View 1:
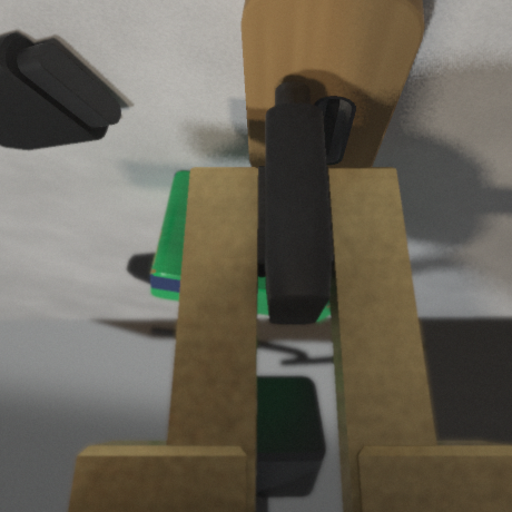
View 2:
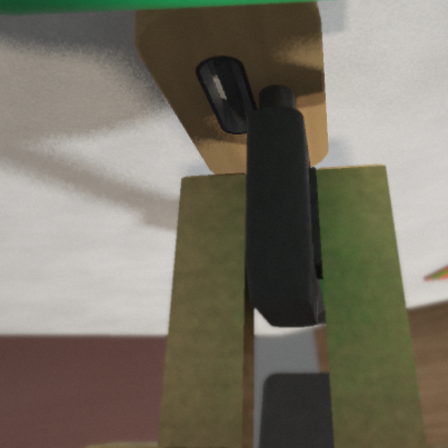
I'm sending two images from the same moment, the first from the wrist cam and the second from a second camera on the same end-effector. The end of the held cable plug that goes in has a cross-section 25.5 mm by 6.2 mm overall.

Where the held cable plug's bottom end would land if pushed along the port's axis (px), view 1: [291, 109]
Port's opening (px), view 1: [329, 134]
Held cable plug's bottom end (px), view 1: [290, 118]
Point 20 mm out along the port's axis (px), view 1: [324, 225]

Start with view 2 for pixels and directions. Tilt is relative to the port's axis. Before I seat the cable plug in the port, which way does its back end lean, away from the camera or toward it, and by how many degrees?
Toward the camera, by 2 degrees.
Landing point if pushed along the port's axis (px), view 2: [280, 112]
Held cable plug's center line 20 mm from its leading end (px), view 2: [284, 219]

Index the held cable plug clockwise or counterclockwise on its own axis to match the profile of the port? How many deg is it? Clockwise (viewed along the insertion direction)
0°
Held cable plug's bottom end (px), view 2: [282, 121]
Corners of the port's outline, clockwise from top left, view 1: [318, 97], [354, 100], [337, 164], [309, 161]
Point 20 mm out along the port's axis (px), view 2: [242, 202]

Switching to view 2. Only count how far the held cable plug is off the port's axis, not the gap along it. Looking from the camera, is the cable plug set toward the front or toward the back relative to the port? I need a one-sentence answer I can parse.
It is set toward the back.

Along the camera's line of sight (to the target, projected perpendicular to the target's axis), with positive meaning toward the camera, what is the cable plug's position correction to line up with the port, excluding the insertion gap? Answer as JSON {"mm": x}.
{"mm": 7}
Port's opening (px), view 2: [231, 100]
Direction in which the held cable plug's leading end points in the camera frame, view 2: [0.00, -0.86, 0.51]
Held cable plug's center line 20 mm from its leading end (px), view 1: [293, 216]

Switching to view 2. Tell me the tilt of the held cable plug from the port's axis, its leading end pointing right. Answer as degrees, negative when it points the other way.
6

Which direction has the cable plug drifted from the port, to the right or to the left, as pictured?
It has drifted to the right.

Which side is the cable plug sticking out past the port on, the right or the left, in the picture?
right
